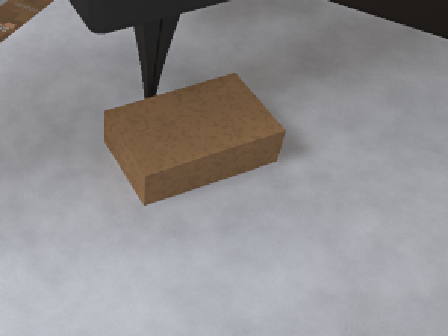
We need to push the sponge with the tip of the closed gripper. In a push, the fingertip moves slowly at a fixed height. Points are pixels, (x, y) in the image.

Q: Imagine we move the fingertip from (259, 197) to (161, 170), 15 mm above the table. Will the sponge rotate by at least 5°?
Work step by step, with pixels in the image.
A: In the image, it goes mostly left.
The center of mass is at (191, 136).
The push's line passes below the center of mass.
Pushing left, below the center of mass, turns it clockwise.
Answer: Yes.
